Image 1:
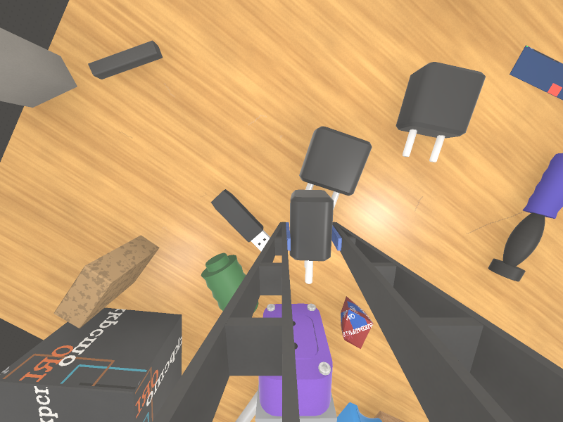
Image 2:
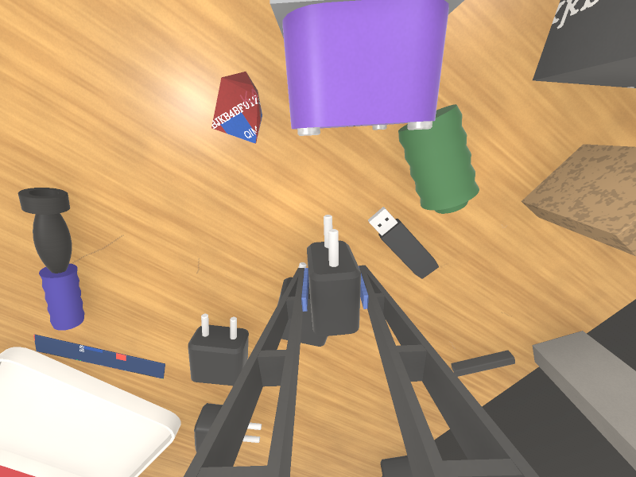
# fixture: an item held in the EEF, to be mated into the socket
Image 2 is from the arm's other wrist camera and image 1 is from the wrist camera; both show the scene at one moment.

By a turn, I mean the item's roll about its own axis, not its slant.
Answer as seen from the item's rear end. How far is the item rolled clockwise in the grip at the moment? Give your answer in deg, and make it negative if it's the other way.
5

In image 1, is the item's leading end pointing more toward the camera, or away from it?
away

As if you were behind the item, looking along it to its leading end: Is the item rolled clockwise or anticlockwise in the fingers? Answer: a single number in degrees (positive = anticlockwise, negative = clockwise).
-5
